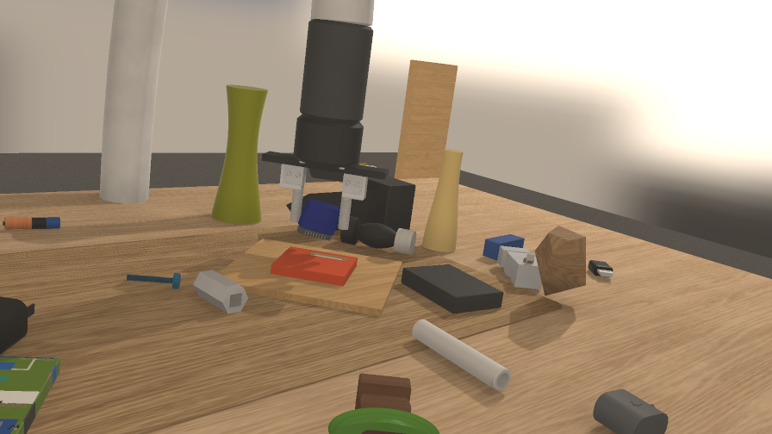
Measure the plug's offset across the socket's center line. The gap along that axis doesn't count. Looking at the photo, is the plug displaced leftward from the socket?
Yes

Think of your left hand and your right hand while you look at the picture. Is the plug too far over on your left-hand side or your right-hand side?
It's too far over on the left-hand side.

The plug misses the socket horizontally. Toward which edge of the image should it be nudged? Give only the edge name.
right

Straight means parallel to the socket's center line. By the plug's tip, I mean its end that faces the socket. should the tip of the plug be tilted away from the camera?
no

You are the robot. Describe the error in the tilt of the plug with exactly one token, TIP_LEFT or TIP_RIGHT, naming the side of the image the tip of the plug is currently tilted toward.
TIP_LEFT
